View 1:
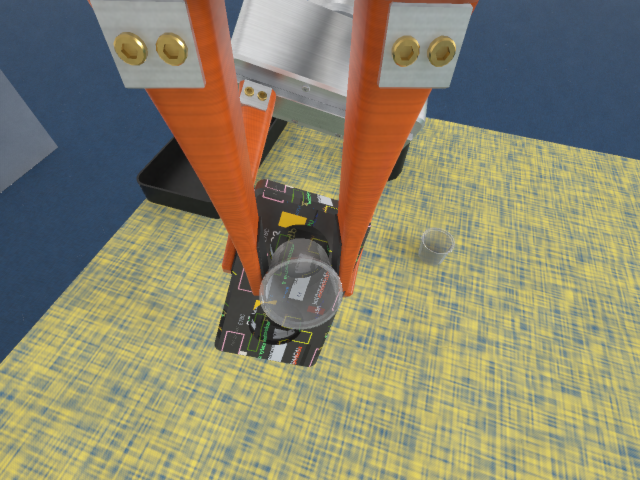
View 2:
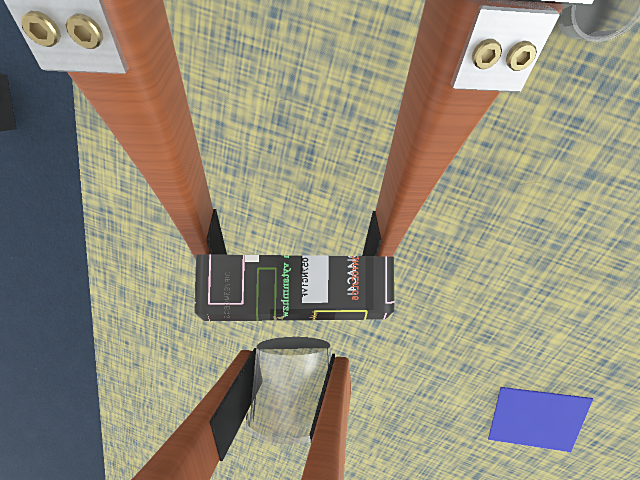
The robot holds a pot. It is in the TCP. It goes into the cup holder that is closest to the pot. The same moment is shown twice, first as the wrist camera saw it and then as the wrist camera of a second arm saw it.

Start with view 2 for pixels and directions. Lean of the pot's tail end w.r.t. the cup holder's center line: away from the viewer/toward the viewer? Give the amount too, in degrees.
0°
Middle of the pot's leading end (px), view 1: (300, 264)
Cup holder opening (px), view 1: (299, 252)
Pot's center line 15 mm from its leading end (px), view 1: (300, 279)
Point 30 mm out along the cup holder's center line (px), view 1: (300, 280)
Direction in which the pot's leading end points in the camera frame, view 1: [-0.09, -0.40, 0.91]
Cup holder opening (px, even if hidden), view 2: (294, 308)
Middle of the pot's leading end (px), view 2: (293, 345)
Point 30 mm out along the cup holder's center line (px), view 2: (293, 386)
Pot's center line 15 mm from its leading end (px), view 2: (293, 384)
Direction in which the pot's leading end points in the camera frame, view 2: [0.01, -1.00, 0.06]
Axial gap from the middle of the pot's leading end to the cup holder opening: 14 mm
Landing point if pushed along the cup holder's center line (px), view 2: (294, 308)
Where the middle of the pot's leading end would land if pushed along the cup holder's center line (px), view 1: (299, 252)
